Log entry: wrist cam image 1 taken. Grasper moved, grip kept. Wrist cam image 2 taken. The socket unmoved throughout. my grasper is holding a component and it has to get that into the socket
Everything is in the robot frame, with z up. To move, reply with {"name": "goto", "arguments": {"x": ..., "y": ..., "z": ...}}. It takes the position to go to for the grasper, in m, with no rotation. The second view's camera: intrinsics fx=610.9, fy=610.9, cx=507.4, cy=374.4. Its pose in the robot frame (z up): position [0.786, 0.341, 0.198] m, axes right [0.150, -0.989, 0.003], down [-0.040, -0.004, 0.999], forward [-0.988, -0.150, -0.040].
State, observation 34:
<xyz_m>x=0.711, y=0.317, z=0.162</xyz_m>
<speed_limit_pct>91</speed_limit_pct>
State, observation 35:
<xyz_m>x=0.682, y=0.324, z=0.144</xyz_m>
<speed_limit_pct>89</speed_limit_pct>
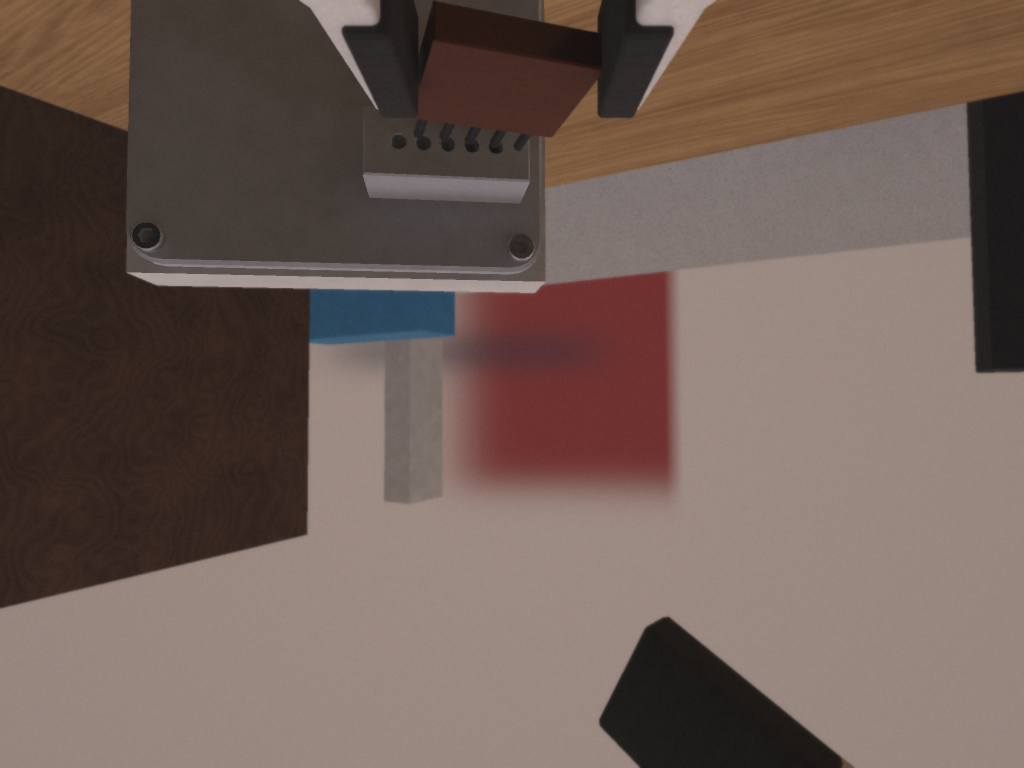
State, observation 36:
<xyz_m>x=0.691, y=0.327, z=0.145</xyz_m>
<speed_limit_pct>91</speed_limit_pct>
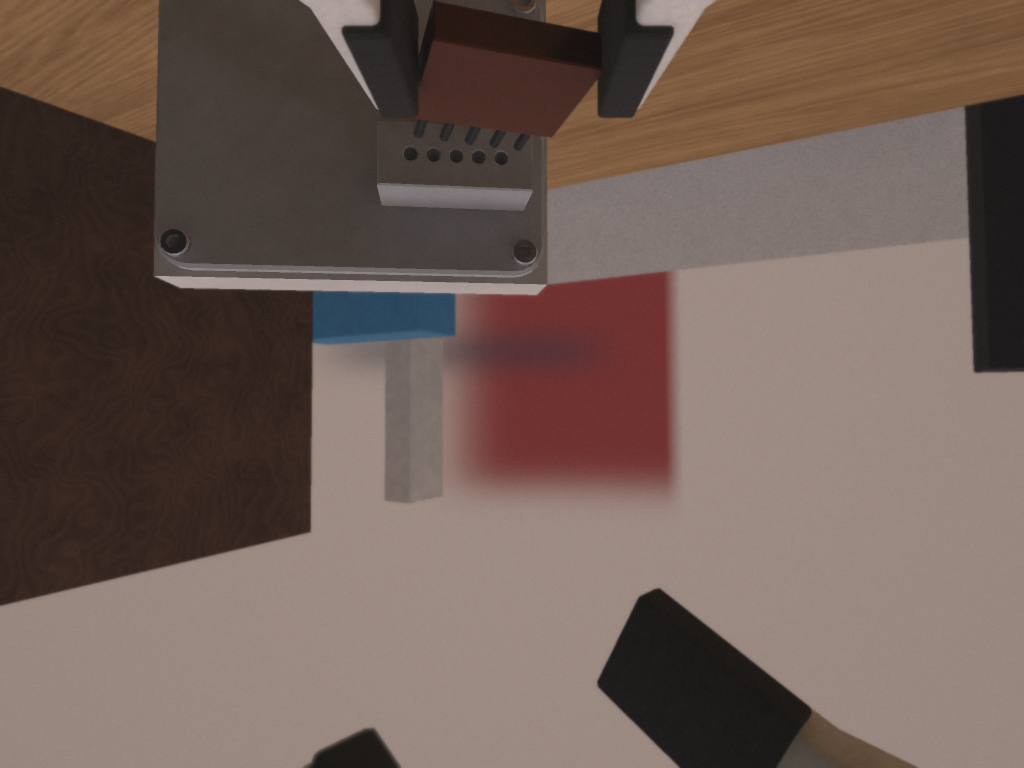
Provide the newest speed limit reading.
91%
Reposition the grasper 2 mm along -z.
{"name": "goto", "arguments": {"x": 0.691, "y": 0.327, "z": 0.143}}
